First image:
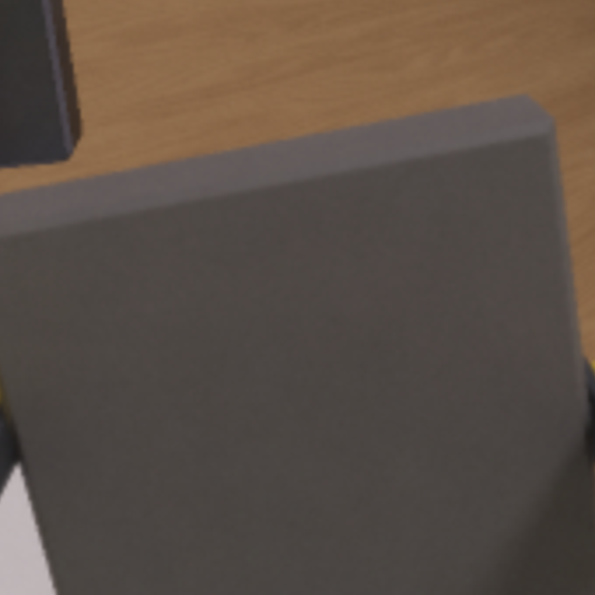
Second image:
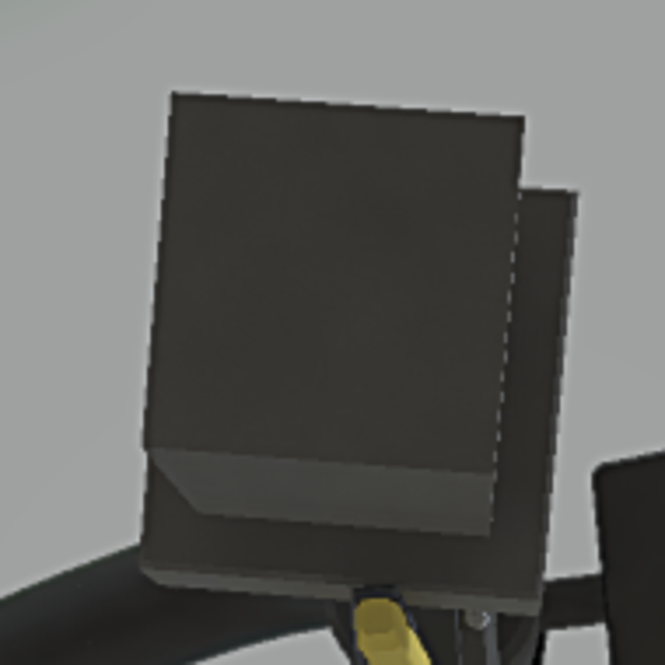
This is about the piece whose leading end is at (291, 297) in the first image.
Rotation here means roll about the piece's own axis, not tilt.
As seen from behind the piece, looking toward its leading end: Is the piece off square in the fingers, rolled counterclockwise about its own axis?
yes

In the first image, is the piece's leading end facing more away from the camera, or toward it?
away

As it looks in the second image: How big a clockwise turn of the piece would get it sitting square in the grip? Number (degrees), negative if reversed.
-9.3
